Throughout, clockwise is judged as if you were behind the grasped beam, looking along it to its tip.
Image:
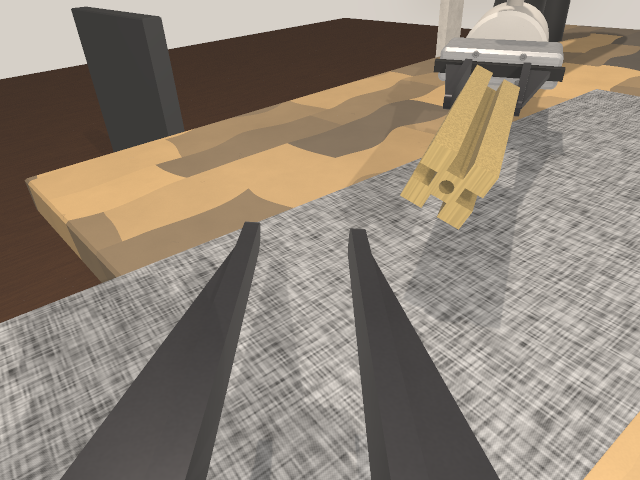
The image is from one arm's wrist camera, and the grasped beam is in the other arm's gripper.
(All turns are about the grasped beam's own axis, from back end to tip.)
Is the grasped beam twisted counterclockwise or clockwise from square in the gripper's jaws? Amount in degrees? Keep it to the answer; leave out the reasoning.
counterclockwise, 24°

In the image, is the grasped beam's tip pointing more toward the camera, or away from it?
toward
